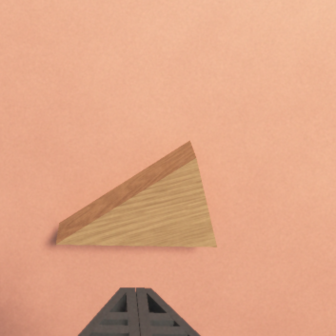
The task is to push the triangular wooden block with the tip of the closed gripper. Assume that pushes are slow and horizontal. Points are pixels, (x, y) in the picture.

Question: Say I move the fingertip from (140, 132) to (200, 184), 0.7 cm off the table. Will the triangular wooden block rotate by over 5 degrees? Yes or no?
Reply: Yes
